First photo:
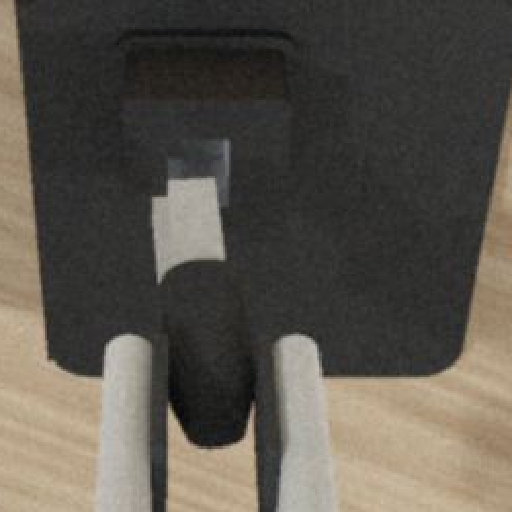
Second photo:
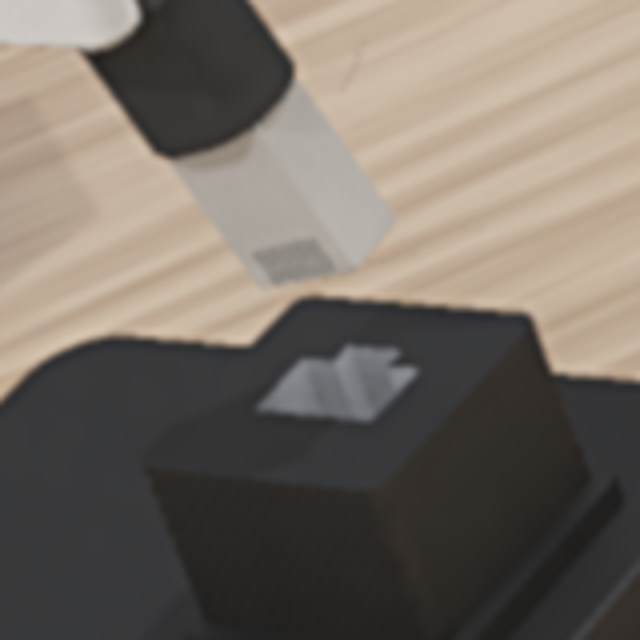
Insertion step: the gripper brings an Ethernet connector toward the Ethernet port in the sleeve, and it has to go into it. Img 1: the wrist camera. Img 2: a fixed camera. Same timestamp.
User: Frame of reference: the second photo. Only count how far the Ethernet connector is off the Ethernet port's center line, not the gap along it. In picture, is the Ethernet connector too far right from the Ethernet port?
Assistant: Yes
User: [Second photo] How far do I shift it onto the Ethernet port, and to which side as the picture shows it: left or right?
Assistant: 3.3 mm to the left
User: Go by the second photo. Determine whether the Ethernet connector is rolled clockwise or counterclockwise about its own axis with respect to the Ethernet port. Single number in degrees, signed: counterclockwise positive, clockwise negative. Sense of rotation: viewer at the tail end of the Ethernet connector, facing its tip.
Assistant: 0
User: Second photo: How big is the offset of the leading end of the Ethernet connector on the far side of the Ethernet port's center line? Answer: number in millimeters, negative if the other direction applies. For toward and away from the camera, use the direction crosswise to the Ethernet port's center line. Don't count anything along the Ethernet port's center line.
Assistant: 0.0
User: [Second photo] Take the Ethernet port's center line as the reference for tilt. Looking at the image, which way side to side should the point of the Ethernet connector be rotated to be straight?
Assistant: Left
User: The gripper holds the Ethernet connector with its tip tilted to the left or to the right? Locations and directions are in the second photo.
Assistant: The tip is tilted to the right.
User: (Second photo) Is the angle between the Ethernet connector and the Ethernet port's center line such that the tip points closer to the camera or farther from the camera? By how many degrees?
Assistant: 7° closer
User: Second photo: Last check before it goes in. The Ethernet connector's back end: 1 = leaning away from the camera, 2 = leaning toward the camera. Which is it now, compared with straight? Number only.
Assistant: 1
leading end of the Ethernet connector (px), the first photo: (190, 205)
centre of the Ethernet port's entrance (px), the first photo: (205, 174)
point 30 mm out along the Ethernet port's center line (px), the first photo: (208, 297)
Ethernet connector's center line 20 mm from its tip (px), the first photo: (203, 318)
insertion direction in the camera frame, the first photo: [0.00, -0.62, 0.78]
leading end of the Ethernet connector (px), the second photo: (330, 256)
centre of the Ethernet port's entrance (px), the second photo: (337, 389)
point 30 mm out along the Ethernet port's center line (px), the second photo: (219, 81)
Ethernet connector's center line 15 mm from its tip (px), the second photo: (228, 114)
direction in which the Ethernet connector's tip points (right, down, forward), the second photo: [0.55, 0.79, 0.28]
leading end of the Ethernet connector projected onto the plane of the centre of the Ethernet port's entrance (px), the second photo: (374, 374)
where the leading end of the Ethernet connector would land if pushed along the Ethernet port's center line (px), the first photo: (189, 161)
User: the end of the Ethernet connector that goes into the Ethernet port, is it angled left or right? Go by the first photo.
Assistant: left
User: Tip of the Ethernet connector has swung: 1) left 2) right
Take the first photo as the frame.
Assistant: 1
